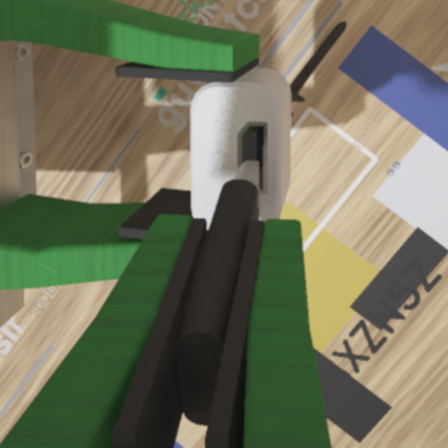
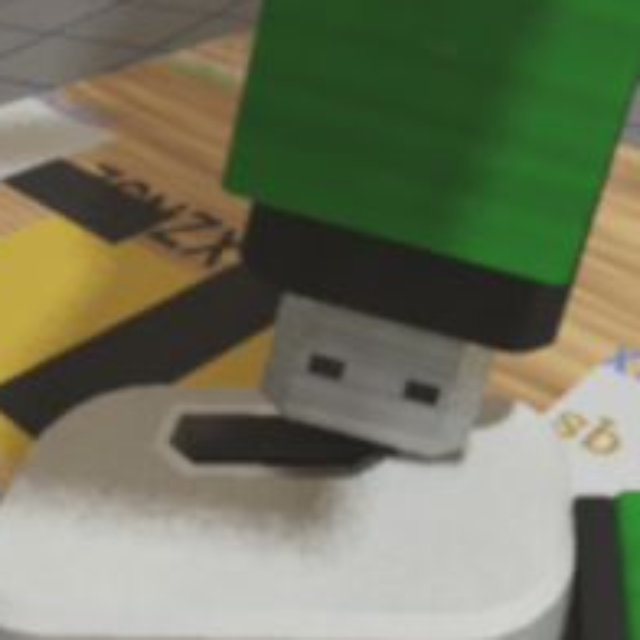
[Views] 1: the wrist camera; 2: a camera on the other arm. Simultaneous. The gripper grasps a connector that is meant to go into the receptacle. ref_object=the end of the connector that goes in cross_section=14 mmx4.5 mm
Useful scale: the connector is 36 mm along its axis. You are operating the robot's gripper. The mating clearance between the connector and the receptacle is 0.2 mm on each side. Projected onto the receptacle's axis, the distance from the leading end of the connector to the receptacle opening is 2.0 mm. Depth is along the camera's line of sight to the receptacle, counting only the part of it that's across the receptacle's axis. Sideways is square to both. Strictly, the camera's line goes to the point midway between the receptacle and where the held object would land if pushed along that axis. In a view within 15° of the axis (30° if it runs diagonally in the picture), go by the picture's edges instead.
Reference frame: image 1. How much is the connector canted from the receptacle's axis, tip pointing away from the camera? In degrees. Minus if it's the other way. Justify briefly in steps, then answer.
If it were straight, the connector would be seen about 30° from end-on
It's seen about 43° from end-on
Its rear end leans 43 - 30 = 13° farther from the camera, so its tip points closer to the camera
Final answer: -13
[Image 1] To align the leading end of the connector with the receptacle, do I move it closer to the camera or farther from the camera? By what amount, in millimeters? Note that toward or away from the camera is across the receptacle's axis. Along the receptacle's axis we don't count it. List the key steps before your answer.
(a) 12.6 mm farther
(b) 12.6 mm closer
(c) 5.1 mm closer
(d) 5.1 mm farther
Image 1: tip at (249, 186), receptacle at (252, 157)
Image 2: tip at (362, 417), receptacle at (279, 440)
Let g be the gap along the axis, d the offset away from image 1's camera, and s the offset to the right in image 1
s ≈ 2.2 mm
In image 1 it looks 5.4 mm out along the axis: 0.45 g + 0.89 d - 0.02 s = 5.4
In image 2 it looks 0.6 mm out along the axis: 0.79 g - 0.39 d + 0.48 s = 0.6
Solving: g = 2.0 mm, d = 5.1 mm
Final answer: c
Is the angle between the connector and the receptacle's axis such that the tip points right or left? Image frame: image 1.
Left
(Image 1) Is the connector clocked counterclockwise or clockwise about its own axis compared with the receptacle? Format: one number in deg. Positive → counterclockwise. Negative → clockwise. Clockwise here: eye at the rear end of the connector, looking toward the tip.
-2
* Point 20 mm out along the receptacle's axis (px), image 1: (225, 207)
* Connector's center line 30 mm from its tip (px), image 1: (214, 334)
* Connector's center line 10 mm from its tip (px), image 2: (402, 280)
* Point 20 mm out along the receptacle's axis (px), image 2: (268, 160)
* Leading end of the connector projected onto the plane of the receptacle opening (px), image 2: (363, 444)
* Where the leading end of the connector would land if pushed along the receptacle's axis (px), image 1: (251, 182)
